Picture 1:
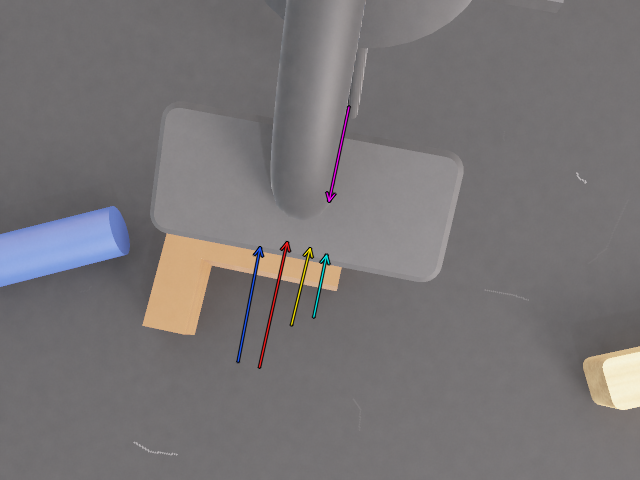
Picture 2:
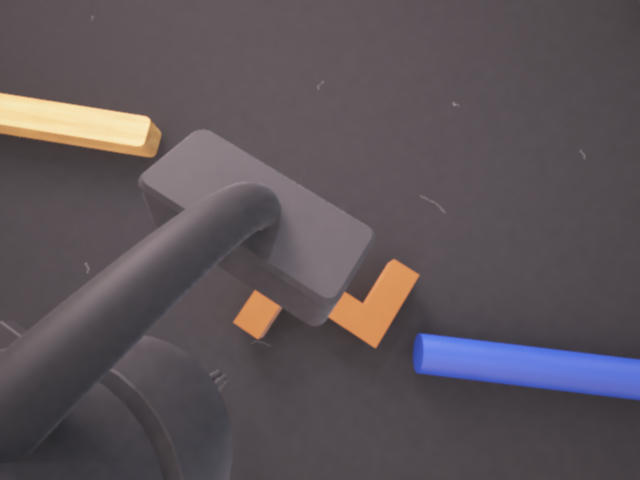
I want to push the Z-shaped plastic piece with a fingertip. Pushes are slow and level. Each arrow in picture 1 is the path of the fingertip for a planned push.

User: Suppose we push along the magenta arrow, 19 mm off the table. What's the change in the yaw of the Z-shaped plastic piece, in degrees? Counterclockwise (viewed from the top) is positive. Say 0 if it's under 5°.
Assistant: -10
